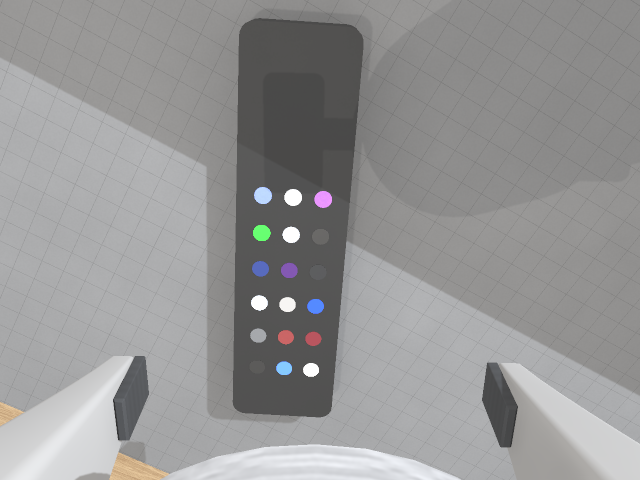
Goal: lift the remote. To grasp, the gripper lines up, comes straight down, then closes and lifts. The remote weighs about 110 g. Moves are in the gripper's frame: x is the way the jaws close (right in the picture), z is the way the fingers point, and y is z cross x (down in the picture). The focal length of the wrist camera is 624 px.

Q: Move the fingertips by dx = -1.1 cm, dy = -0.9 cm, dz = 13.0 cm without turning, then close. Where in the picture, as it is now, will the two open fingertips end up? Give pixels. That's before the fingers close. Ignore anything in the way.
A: (201, 168) and (380, 172)

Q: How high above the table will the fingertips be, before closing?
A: 1.2 cm

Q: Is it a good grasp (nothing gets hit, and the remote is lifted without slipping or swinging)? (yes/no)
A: yes

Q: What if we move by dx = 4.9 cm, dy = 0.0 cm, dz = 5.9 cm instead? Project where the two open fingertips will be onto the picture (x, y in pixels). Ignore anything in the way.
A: (361, 266) and (599, 270)

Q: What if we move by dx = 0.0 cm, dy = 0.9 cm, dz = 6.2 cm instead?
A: (201, 285) and (432, 290)

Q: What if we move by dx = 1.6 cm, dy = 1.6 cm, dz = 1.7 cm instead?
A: (236, 392) and (524, 397)

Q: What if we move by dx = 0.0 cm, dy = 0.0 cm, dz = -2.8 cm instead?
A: (105, 468) and (523, 476)

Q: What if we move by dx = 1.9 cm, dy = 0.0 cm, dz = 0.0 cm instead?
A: (237, 376) and (572, 382)
